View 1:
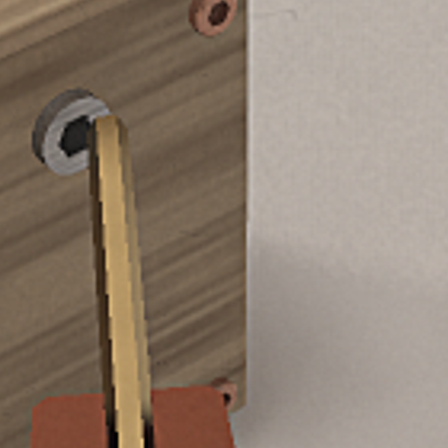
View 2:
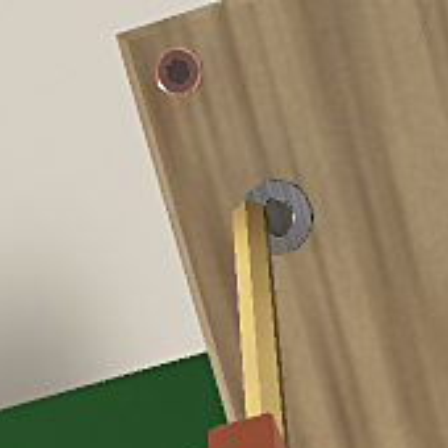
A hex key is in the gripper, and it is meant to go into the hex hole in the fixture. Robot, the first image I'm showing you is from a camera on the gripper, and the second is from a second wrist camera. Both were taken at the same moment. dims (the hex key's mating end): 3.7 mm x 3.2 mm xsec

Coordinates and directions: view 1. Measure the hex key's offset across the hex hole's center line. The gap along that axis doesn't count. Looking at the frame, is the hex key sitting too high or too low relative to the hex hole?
Too high

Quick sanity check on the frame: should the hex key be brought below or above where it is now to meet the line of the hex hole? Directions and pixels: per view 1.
Below

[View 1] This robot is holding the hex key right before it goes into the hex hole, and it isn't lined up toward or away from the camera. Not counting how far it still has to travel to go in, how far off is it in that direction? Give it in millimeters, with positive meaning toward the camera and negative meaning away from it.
+0.9 mm

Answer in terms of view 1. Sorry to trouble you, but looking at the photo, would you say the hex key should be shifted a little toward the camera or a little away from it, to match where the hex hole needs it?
away

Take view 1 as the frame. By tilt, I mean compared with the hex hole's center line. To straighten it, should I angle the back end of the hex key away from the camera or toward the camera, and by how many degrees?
Away from the camera, 22.6 degrees

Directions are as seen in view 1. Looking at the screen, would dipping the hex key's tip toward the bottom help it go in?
Yes

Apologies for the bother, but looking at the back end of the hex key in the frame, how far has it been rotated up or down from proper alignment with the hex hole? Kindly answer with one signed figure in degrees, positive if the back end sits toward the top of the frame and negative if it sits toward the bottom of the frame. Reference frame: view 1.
-25.4°
